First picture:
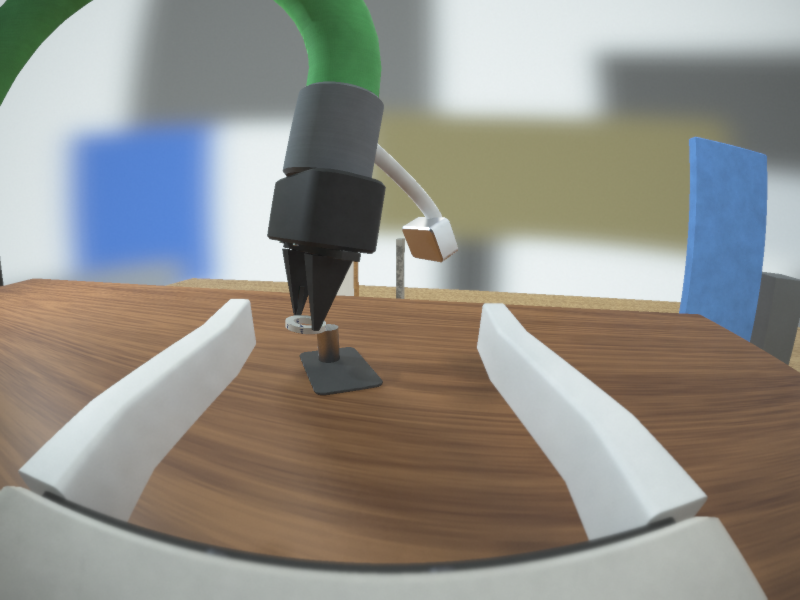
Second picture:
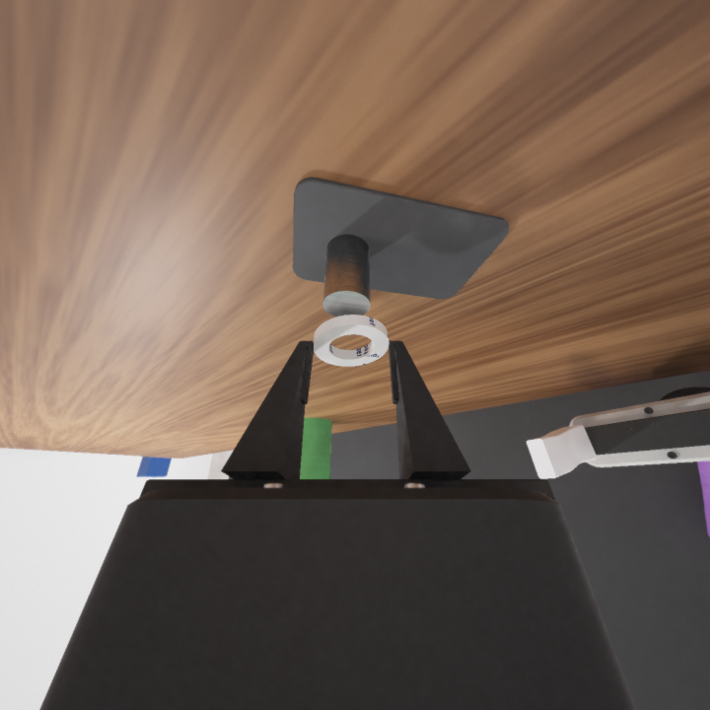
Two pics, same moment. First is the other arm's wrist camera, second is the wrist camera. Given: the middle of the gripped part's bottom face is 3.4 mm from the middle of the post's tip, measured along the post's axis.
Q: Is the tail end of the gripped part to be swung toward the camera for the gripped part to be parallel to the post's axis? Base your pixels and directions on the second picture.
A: No

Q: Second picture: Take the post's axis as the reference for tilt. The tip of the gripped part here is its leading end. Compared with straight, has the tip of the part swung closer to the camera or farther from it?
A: farther

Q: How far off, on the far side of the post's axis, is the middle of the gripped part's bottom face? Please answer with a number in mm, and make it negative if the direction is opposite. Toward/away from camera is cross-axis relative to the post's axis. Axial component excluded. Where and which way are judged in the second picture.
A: 19.6

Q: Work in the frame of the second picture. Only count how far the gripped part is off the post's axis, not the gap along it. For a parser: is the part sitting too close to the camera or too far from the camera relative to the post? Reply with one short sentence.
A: It is too far from the camera.

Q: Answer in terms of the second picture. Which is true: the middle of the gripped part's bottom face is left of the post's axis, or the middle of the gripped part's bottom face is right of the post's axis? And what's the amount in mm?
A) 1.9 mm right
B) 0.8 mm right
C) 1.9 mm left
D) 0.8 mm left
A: A

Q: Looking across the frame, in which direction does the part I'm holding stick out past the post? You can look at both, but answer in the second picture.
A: To the right.

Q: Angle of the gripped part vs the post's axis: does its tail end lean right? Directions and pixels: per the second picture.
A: Yes
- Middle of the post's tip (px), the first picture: (327, 327)
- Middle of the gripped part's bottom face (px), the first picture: (305, 327)
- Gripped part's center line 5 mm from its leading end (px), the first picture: (305, 321)
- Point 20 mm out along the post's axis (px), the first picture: (326, 303)
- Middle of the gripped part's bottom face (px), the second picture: (350, 338)
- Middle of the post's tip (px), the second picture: (346, 305)
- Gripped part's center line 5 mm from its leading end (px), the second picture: (351, 347)
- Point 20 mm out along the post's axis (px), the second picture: (345, 353)
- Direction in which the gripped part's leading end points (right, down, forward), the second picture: [-0.07, -0.84, 0.54]
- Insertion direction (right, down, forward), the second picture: [0.00, -0.90, 0.44]
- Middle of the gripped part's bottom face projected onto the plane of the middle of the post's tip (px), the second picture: (350, 331)
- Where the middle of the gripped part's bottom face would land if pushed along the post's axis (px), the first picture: (305, 331)
